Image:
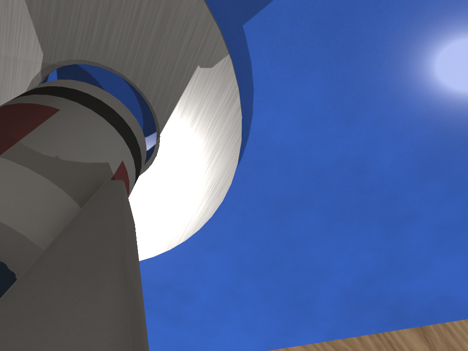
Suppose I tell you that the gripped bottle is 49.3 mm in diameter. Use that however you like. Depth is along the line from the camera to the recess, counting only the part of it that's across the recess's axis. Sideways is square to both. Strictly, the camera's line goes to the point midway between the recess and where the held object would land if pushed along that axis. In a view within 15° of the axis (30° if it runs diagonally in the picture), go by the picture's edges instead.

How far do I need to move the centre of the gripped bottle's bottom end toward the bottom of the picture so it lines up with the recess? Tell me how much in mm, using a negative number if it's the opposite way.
-1
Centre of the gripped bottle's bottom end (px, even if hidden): (86, 139)
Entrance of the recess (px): (93, 129)
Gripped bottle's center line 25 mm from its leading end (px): (54, 173)
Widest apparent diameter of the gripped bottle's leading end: 125 px
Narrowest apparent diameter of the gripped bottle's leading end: 91 px
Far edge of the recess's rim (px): (58, 162)
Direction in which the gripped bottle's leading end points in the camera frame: [0.00, -0.56, 0.83]
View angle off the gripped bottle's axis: 37 degrees
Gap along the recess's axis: 9 mm
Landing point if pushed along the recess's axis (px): (95, 130)
